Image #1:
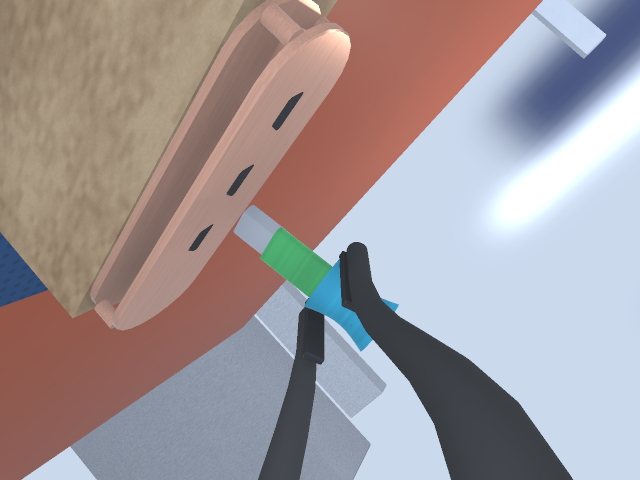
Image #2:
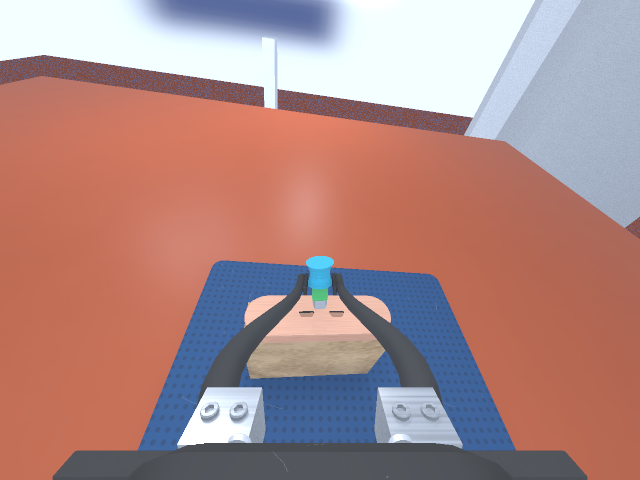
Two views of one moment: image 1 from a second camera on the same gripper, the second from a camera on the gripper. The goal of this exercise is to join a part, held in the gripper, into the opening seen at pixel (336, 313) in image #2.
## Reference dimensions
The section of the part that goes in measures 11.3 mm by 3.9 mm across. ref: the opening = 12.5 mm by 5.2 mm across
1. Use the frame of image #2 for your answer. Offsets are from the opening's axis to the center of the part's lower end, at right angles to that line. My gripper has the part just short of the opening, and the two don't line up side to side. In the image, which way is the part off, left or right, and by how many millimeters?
Left, 14.6 mm
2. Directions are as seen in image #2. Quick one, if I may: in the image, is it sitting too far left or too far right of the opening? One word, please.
left
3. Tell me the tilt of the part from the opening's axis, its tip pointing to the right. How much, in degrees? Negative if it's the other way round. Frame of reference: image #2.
8
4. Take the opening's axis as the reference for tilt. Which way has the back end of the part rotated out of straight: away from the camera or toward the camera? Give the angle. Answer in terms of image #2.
Away from the camera, 3°
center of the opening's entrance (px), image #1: x=199, y=239
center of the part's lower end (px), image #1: x=241, y=220
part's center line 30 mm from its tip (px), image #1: x=322, y=283
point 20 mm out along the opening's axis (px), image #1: x=243, y=287
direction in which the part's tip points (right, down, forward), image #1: [-0.79, -0.61, 0.11]
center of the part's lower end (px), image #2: x=319, y=307
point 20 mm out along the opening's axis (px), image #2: x=341, y=300
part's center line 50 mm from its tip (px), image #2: x=319, y=262
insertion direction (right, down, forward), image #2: [-0.12, 0.72, 0.69]
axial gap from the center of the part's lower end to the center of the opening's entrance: 6.3 mm
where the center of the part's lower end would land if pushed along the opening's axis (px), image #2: x=319, y=311
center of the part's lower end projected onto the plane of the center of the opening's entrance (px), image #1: x=227, y=204
